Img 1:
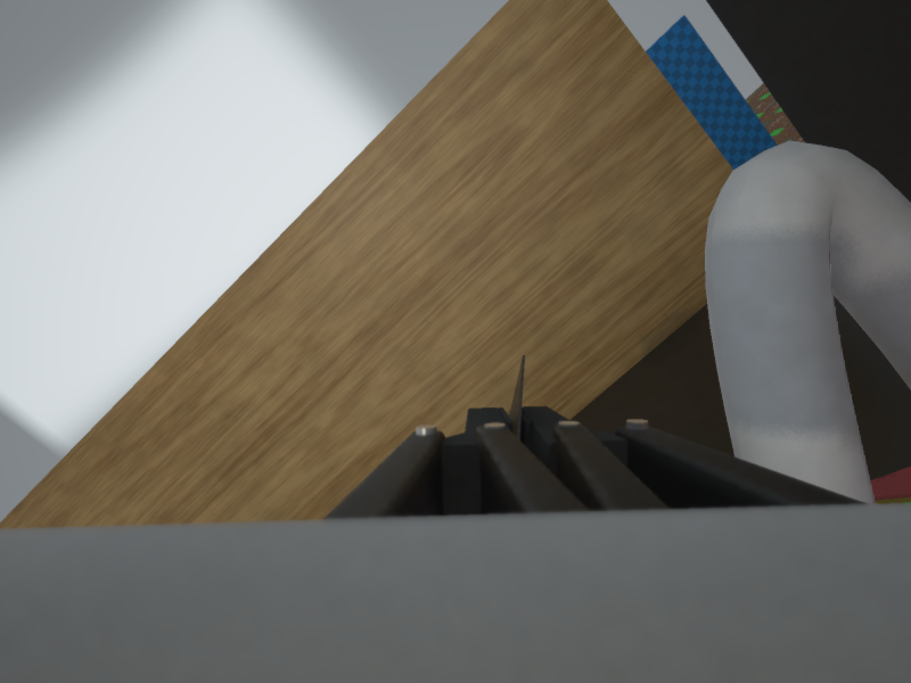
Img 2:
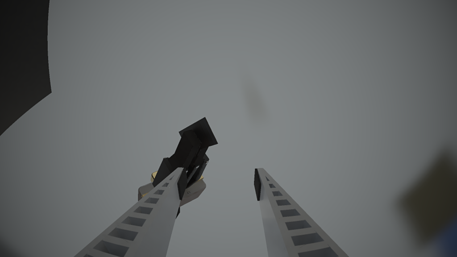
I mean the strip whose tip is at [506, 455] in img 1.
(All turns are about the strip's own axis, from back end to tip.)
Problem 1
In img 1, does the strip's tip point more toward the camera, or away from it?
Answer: away

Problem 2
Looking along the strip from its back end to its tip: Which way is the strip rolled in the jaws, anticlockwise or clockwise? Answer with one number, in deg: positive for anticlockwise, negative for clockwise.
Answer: -8.3

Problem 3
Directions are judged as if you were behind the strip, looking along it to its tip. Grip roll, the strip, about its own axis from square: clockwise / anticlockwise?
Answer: clockwise

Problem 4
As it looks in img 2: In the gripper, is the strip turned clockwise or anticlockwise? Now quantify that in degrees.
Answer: anticlockwise, 8.3°

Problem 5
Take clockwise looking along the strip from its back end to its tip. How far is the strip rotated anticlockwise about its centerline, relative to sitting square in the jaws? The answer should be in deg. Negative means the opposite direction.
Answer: -8.3
